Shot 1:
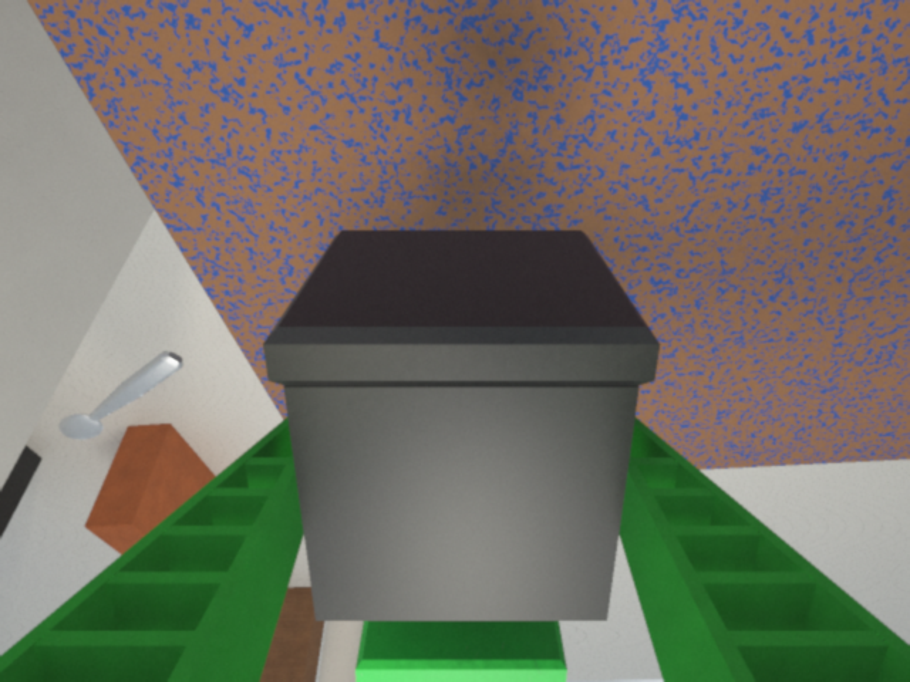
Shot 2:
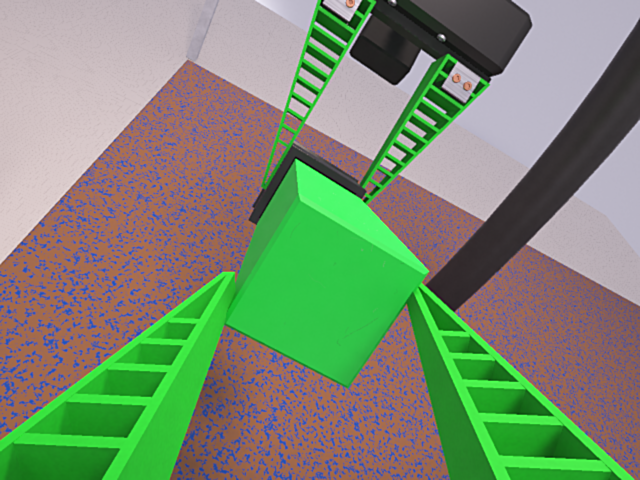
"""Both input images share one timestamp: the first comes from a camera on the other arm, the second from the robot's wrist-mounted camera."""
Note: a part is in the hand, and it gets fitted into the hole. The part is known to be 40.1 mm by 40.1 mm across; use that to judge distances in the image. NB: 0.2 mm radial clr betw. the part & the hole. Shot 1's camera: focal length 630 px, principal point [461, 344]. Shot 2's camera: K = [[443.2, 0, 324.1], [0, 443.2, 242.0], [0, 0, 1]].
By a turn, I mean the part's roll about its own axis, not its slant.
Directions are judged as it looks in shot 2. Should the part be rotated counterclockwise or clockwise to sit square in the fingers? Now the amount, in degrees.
29.0° counterclockwise

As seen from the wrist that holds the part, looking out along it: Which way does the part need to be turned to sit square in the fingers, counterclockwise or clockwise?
Counterclockwise

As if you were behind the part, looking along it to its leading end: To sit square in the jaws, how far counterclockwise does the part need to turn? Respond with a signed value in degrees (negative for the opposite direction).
29.0

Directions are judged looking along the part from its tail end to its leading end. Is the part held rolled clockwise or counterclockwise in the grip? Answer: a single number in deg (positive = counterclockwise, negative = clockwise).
-29.0
